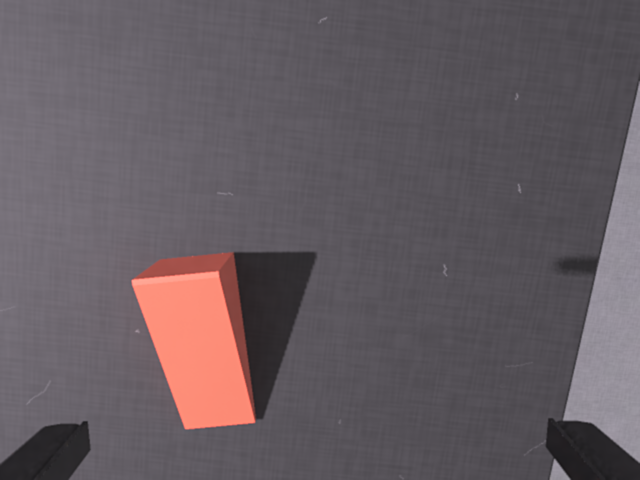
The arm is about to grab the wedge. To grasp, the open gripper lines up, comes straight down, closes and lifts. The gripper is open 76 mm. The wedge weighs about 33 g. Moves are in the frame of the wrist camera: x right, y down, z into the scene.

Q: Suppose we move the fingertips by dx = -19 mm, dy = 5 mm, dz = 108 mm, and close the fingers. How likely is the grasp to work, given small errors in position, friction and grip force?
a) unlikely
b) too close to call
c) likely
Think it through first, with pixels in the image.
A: Open fingertips: (169, 338) and (368, 337)
Their height above the table: 14 mm
Way in: a finger hits the wedge at (161, 340).
Answer: a

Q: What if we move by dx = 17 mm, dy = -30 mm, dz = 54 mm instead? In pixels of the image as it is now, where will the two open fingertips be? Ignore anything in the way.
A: (242, 247) and (517, 246)
